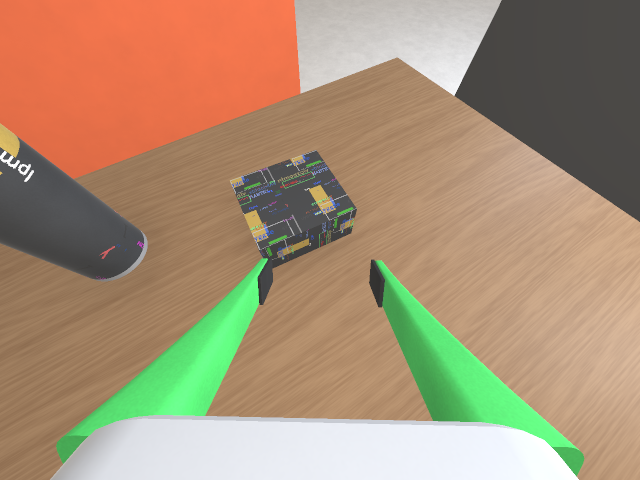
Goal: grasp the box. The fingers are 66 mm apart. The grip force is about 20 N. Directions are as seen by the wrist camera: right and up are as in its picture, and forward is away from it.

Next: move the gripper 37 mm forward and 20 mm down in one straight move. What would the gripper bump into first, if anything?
The table
